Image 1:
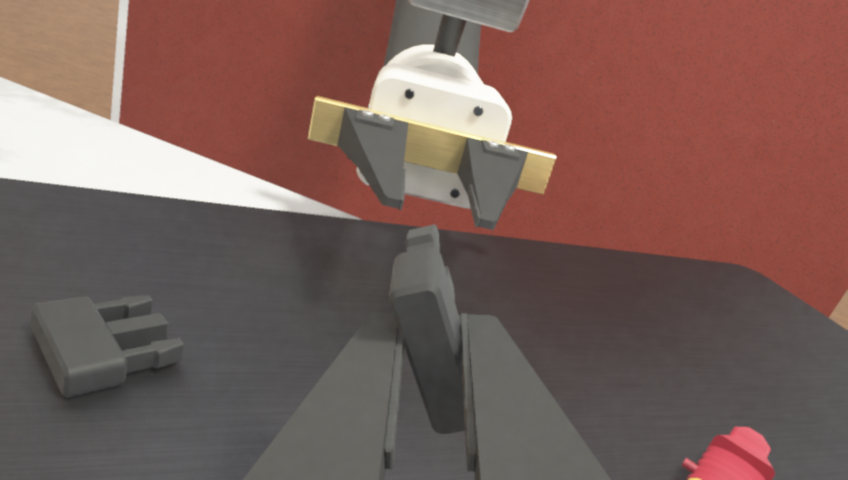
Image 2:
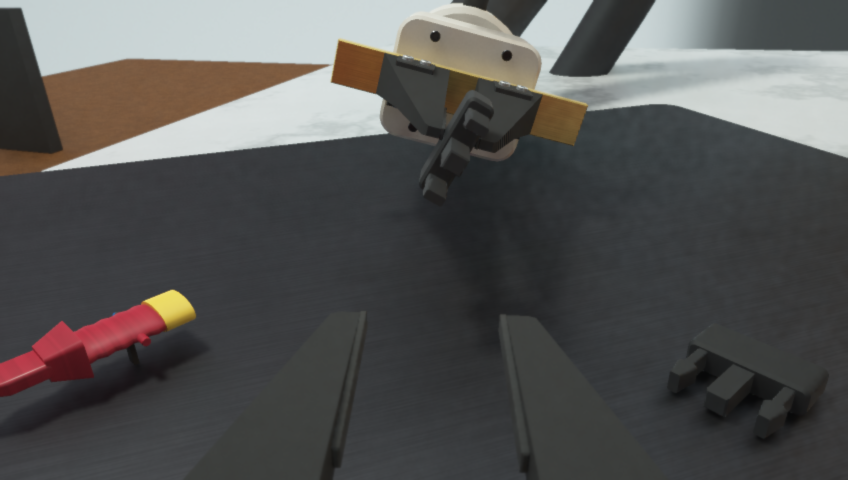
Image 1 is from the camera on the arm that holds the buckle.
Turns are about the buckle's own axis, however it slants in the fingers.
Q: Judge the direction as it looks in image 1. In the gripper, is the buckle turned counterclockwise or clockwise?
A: Counterclockwise
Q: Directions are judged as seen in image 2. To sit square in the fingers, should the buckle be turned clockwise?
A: No
